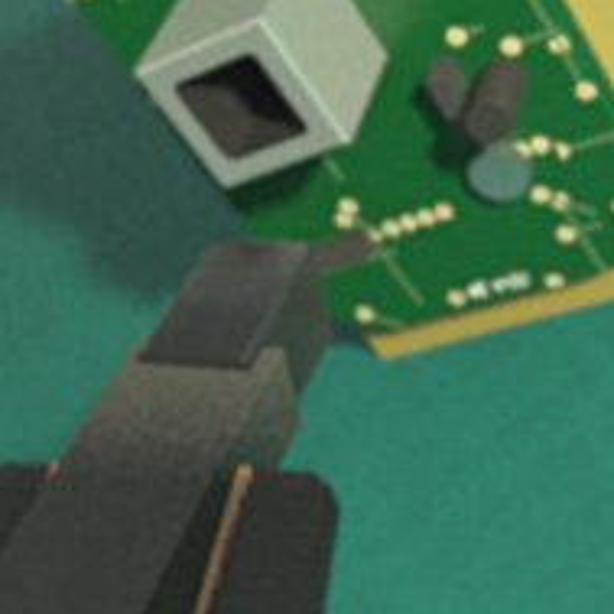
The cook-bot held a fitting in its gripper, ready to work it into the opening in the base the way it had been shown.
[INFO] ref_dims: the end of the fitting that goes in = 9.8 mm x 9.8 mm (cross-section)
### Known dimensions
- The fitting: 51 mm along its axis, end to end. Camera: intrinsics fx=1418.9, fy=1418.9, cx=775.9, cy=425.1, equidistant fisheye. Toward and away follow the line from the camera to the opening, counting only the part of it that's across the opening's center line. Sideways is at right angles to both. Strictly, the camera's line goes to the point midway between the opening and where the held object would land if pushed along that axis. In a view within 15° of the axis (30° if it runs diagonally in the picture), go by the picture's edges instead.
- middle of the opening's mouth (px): (240, 108)
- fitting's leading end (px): (280, 279)
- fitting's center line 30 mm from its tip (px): (134, 528)
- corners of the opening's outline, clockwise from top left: (168, 85), (253, 49), (313, 132), (229, 164)
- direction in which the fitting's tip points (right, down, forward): [0.10, -0.66, 0.74]
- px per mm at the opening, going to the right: 10.3
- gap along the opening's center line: 19 mm
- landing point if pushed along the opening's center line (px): (337, 139)
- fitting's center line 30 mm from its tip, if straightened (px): (175, 569)

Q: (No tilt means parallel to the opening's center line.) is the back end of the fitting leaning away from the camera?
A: no

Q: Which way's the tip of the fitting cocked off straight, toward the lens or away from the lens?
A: Away

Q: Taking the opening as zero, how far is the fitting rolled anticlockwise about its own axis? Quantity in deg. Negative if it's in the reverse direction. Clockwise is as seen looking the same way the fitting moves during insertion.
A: -21.1

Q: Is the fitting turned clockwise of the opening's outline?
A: Yes.

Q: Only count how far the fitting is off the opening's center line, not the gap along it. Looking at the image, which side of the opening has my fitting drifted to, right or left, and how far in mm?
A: Right, 10 mm

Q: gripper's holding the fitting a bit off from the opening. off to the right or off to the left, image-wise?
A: to the right
